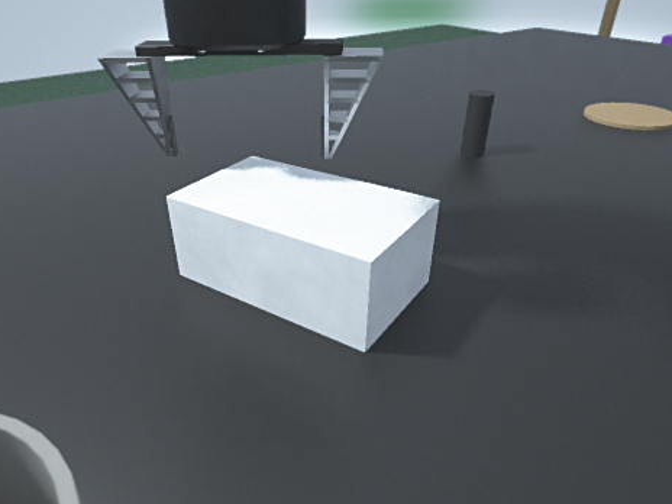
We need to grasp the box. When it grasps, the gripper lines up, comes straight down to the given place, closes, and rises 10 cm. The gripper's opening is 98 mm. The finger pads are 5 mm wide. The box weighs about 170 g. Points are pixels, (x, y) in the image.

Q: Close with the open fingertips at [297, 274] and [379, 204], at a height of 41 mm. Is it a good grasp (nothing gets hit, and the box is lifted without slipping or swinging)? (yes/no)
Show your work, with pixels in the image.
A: Way in: clear.
The fingers overlap it by 16 mm from their tips.
Width at the pads: 82 mm
Once gripped, the pads press on it head-on.
Weight: about 170 g
Center of mass: [300, 240], 31 mm horizontally from the middle of where it's gripped
The pads can hold that.
Answer: yes
